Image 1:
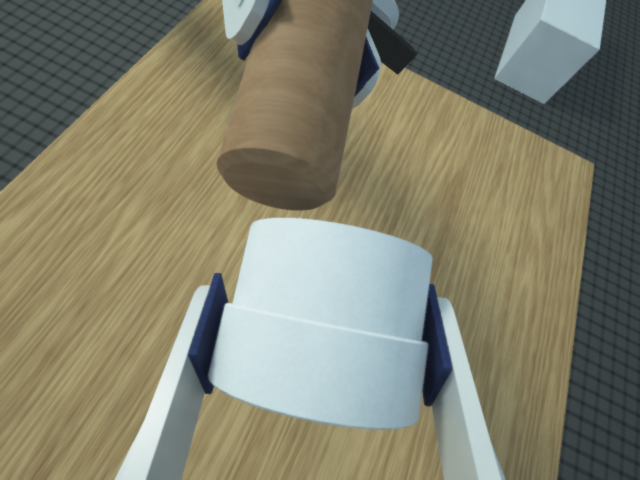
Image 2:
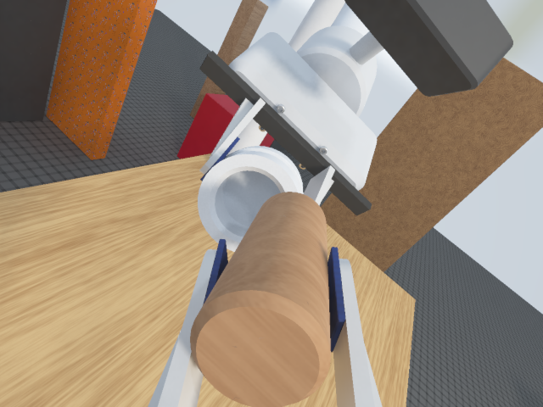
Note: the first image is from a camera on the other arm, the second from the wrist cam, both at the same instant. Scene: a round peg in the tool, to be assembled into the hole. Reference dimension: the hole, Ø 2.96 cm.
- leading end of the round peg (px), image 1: (274,189)
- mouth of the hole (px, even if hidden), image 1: (339,246)
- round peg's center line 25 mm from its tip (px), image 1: (297,97)
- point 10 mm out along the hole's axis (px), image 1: (346,207)
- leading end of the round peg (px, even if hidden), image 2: (291,223)
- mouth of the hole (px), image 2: (248,206)
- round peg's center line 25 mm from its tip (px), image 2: (284,251)
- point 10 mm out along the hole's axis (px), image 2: (243,212)
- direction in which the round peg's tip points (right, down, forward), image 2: [0.15, -0.30, 0.94]
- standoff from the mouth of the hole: 0.0082 m
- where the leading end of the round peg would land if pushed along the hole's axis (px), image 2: (291,217)
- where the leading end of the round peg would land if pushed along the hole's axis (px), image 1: (267,224)
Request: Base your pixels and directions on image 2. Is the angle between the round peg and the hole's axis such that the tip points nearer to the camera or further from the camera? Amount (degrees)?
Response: 5° nearer
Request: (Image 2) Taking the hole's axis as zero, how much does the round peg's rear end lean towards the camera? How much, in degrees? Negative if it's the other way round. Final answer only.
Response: -5
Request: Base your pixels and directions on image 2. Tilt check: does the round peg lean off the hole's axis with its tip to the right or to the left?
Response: right
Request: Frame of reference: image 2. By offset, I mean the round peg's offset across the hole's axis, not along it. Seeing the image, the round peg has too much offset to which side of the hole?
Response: The right
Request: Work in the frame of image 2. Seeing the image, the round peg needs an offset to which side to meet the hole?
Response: The left
